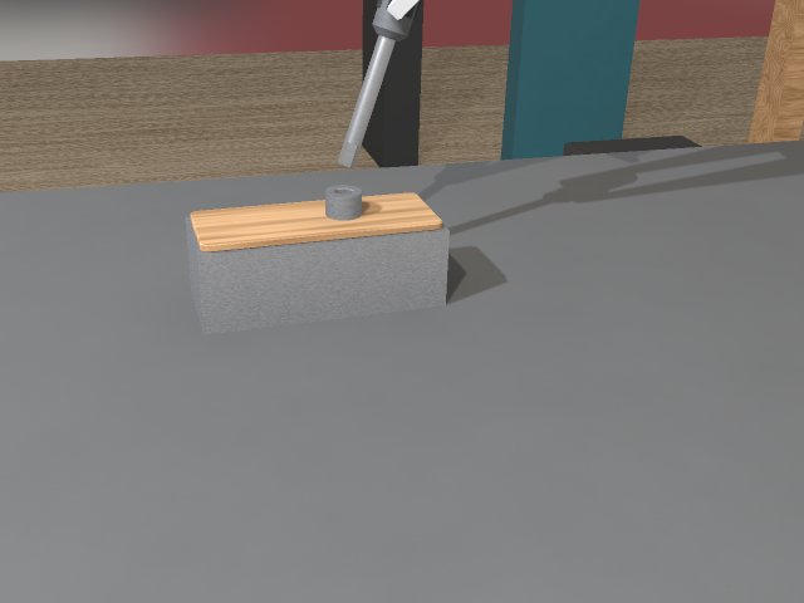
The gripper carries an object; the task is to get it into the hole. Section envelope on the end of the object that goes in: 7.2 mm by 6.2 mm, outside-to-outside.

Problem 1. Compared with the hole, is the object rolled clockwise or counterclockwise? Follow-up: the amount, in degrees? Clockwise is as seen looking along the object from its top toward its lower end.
Unclear from this view: somewhere between 33 degrees clockwise and 1 degree counterclockwise. A closer look or another angle would help.
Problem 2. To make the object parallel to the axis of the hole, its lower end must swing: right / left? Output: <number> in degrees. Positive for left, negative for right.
-18
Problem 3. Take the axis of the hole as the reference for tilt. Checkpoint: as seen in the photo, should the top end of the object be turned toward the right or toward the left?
left
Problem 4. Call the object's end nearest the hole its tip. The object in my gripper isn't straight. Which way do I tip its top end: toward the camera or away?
Toward the camera.
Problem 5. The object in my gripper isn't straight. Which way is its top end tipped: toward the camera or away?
Away from the camera.
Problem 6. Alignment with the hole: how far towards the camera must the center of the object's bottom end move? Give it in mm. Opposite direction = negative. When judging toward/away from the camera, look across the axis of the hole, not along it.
27.6
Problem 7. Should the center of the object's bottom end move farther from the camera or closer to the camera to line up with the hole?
closer
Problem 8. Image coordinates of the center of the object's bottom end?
(345, 165)
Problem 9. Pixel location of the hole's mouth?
(343, 191)
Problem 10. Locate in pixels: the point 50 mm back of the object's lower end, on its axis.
(383, 49)
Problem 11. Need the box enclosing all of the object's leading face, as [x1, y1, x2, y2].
[338, 163, 351, 168]
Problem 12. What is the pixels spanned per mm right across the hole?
2.5
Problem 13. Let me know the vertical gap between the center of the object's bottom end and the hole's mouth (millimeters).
1.1 mm
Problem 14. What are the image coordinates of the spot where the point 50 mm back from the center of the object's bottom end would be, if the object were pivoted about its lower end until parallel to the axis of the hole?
(345, 44)
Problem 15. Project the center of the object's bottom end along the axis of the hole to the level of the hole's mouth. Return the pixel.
(345, 168)
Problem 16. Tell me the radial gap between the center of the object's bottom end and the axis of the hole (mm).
27.6 mm
